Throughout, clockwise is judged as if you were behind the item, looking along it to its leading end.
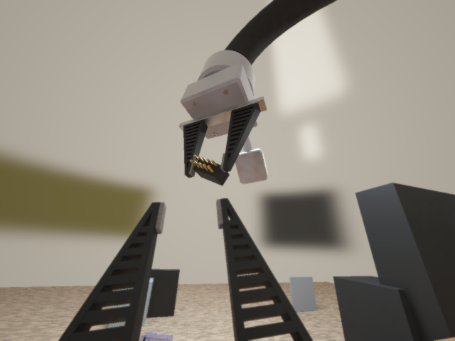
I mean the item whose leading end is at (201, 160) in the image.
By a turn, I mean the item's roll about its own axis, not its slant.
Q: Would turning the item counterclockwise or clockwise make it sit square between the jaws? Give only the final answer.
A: clockwise

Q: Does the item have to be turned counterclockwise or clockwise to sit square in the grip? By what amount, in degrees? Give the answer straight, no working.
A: clockwise, 27 deg
